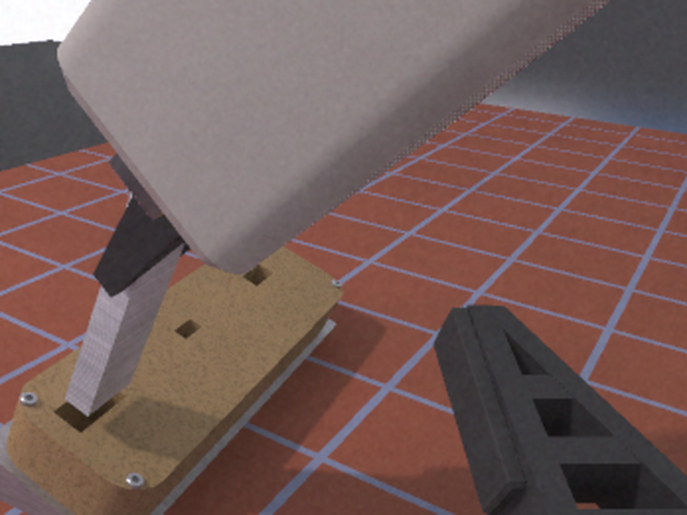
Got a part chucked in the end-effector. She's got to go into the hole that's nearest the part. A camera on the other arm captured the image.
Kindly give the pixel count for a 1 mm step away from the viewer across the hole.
2.3
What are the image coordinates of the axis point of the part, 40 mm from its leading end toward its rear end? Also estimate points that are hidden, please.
[135, 288]
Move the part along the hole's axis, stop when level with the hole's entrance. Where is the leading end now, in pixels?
[92, 407]
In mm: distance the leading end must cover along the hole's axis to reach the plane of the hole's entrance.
6.2 mm
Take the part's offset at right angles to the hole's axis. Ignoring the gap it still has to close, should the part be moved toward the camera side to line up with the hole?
No
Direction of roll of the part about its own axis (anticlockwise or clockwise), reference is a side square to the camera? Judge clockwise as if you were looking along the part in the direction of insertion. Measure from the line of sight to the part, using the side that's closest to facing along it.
Clockwise
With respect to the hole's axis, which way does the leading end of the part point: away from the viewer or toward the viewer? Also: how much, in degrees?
0 degrees
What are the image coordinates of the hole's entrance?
[90, 403]
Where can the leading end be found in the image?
[97, 393]
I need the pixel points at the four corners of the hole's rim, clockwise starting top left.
[52, 411], [100, 377], [126, 396], [80, 433]
